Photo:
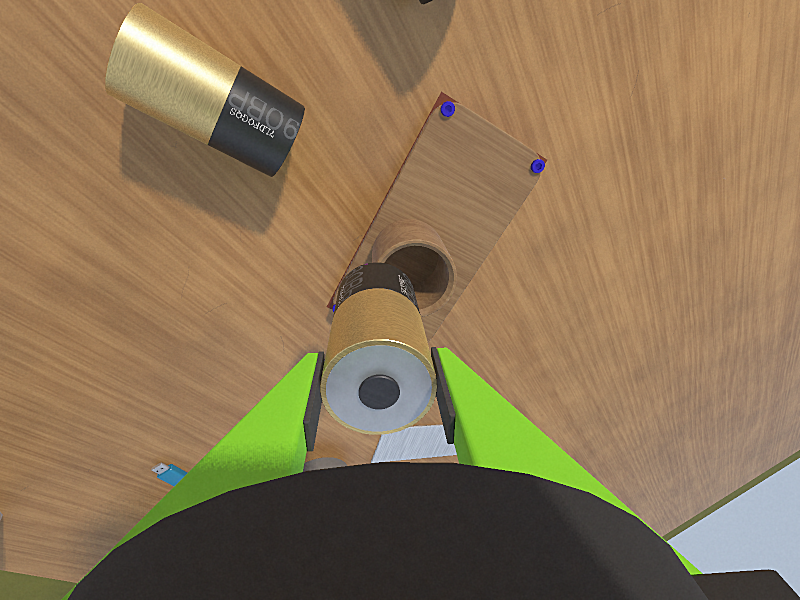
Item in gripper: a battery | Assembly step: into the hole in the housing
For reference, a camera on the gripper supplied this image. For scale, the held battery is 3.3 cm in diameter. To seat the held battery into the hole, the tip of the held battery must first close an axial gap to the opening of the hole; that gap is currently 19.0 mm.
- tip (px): (376, 298)
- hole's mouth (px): (414, 280)
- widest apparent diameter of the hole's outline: 71 px
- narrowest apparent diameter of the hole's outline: 64 px
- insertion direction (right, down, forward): [-0.05, -0.41, 0.91]
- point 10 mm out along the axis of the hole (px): (416, 289)
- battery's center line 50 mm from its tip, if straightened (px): (377, 369)
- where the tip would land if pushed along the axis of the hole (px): (375, 281)
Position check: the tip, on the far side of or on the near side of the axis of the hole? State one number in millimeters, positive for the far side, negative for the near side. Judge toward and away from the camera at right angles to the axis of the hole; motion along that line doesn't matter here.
-2.6
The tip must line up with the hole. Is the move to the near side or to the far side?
far side
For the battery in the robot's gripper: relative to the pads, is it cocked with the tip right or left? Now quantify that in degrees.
0.0°
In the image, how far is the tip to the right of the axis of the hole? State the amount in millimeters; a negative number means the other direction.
-18.2
